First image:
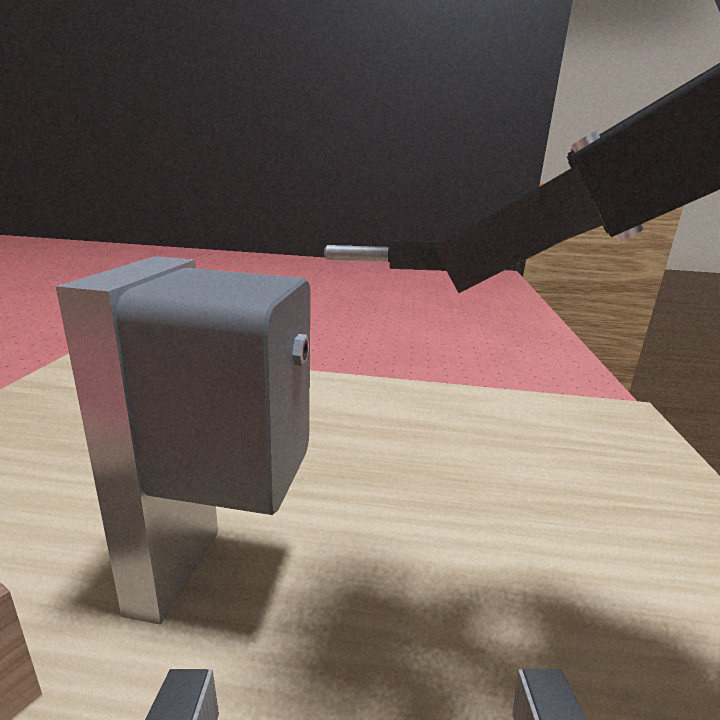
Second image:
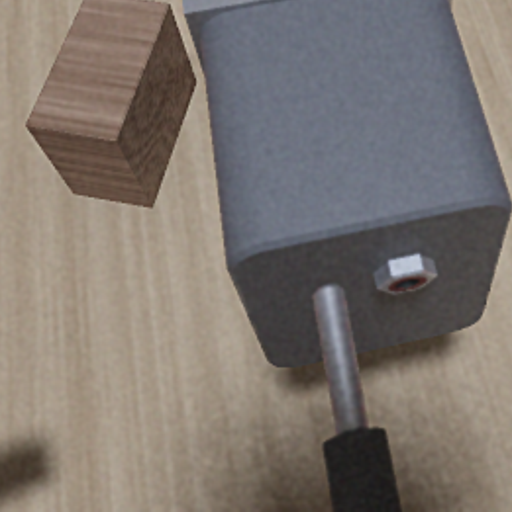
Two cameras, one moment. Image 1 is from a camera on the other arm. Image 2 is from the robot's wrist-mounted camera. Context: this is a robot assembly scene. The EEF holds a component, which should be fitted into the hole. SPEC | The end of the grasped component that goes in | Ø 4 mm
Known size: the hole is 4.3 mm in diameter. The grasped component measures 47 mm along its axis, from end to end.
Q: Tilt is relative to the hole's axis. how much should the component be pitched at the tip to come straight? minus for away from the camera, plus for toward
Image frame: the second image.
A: +3°
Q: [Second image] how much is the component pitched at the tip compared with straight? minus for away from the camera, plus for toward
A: -3°
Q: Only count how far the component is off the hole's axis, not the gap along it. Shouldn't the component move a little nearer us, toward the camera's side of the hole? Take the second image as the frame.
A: No
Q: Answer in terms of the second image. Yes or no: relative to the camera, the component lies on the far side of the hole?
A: No
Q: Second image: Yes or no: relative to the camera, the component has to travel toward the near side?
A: No
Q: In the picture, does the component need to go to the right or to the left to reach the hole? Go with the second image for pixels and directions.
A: It needs to go to the right.
